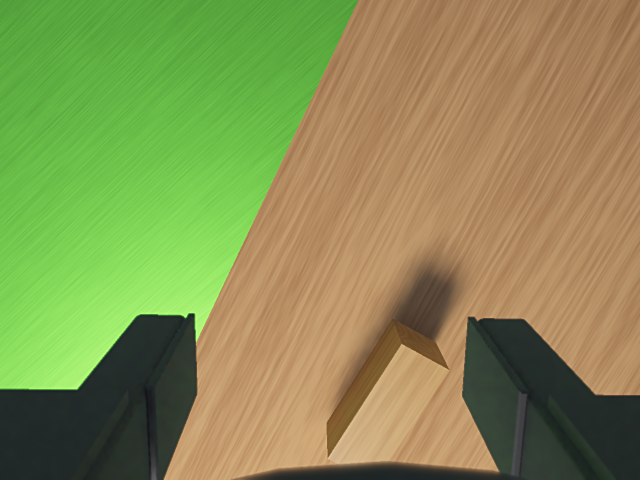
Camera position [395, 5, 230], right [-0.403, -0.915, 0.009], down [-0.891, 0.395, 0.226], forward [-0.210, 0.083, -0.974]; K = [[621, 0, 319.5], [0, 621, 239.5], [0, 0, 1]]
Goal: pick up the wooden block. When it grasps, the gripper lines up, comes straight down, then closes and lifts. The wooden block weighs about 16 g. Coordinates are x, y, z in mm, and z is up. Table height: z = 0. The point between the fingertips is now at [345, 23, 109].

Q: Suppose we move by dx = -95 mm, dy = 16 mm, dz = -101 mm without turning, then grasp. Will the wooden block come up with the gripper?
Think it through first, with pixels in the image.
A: Open fingertips: [313, 469] and [452, 470]
Their height above the table: 8 mm
Way in: clear.
The fingers overlap it by 17 mm from their tips.
They meet a corner or a slope.
That's too steep for friction to hold.
Answer: No

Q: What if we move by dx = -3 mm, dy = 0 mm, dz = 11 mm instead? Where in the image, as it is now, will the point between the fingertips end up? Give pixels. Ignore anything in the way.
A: [339, 393]

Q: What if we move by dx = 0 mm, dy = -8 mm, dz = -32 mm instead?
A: [356, 292]

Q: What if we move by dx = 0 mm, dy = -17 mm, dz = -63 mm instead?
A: [375, 250]

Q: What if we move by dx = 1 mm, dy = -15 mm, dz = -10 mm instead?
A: [387, 306]

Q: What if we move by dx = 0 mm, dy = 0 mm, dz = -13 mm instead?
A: [329, 332]

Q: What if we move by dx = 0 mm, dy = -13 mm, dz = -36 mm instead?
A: [371, 282]

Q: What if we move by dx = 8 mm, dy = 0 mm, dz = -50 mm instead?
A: [315, 259]
